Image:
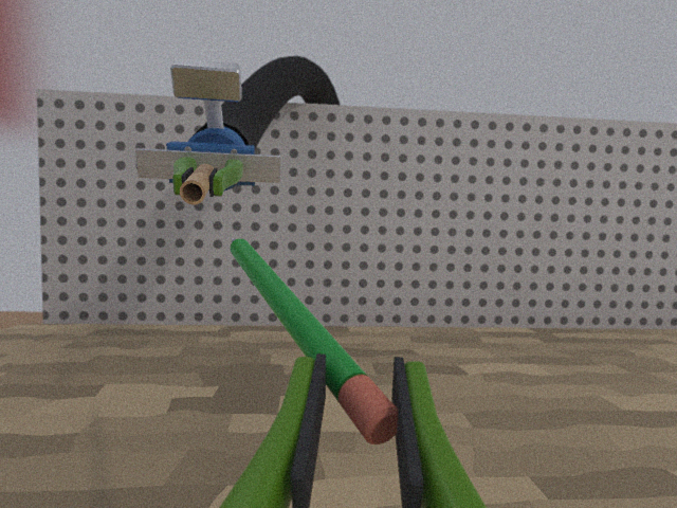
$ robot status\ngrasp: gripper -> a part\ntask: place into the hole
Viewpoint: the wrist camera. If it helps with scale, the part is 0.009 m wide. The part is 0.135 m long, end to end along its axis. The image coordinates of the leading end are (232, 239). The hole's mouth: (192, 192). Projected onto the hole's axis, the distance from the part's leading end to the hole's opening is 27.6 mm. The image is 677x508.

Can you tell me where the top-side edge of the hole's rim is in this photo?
(191, 183)

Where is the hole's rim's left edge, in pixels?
(182, 193)

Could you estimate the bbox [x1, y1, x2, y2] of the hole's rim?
[182, 183, 202, 201]

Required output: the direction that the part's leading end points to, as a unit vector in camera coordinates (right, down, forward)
[-0.46, -0.33, 0.83]

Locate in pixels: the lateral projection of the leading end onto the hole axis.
(184, 204)

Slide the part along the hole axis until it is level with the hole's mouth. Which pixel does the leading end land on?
(234, 224)

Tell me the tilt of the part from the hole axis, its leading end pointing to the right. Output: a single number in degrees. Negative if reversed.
-15.1

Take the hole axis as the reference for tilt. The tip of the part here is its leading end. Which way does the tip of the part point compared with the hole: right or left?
Left

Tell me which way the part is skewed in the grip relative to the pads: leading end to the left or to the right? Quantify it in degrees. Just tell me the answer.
Left, 30.7°

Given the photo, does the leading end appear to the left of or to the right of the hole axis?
Right

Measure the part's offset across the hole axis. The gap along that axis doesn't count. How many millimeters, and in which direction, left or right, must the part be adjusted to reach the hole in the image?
19.8 mm, left

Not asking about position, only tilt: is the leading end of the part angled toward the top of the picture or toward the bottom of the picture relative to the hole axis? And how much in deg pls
Up, 0.7°

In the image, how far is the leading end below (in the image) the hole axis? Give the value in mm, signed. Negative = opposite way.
18.2
